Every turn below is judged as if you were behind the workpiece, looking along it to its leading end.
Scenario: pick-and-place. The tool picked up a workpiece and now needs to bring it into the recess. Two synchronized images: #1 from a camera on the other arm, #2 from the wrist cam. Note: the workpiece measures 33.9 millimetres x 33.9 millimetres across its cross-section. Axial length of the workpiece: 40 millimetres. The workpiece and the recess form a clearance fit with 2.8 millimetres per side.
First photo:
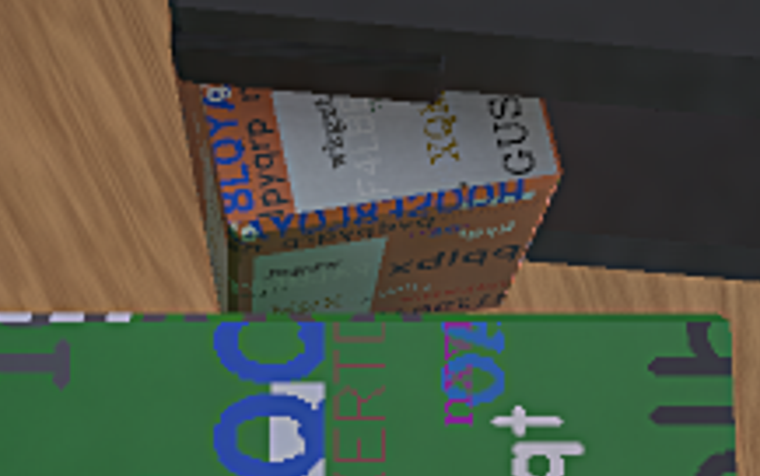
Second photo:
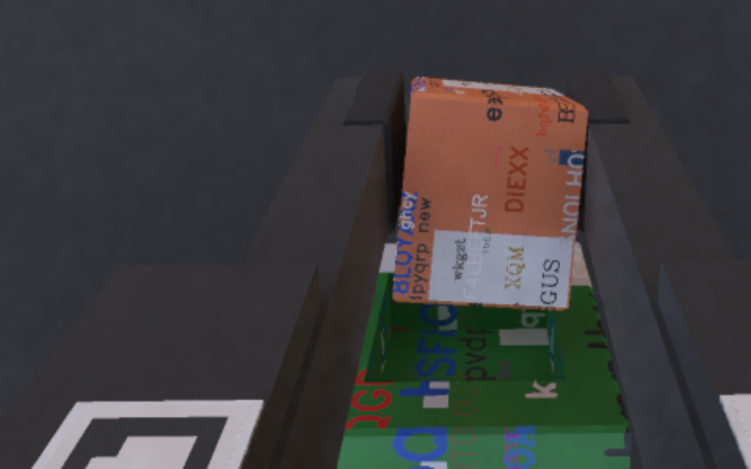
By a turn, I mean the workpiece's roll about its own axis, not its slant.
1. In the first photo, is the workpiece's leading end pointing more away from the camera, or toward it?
toward
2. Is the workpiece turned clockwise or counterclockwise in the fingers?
counterclockwise
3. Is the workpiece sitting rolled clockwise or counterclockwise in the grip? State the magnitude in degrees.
counterclockwise, 5.2°
